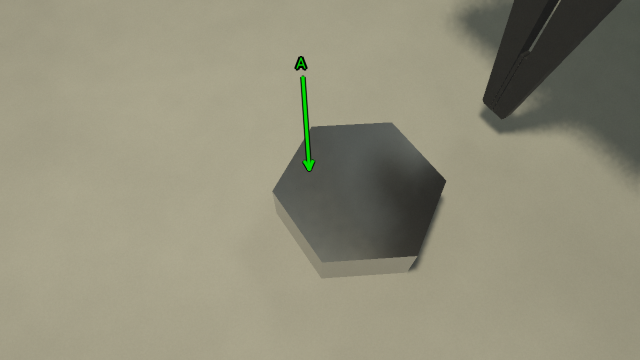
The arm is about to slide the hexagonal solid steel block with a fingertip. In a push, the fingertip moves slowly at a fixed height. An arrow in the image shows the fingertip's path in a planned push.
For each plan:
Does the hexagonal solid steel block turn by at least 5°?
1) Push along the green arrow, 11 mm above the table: Yes
